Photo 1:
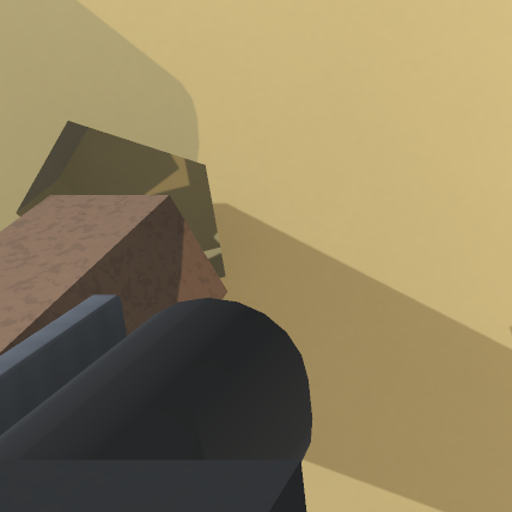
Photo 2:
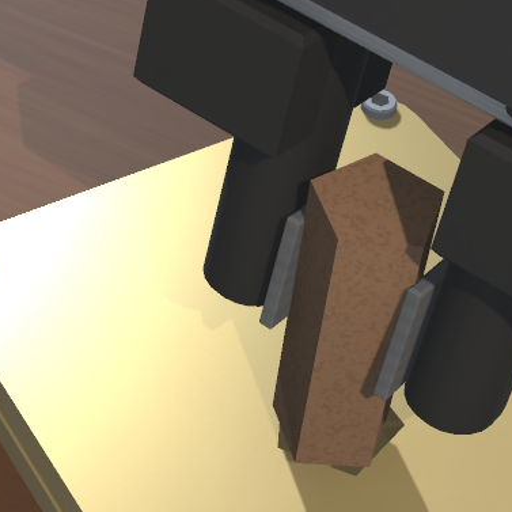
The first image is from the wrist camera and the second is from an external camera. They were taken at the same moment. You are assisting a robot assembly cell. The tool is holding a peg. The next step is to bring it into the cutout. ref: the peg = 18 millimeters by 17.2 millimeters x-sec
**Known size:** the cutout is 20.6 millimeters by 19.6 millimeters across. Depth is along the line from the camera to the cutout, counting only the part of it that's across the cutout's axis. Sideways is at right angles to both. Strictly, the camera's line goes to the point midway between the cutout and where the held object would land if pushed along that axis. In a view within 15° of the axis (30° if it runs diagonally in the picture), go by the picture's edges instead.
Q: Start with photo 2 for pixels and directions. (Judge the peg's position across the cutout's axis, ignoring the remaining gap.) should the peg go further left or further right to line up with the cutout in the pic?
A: further right
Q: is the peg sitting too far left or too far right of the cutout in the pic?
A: too far left
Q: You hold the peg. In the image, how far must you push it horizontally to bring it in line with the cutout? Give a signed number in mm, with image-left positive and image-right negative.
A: -0.6 mm
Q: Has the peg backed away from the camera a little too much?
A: No
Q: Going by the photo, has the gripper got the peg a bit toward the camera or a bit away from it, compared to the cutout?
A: A bit toward the camera, 3.5 mm.
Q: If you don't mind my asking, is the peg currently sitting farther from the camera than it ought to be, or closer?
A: closer
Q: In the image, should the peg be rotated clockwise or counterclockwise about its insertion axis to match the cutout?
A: clockwise
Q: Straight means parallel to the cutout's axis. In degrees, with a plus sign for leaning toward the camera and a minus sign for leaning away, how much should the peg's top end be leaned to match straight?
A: +2°
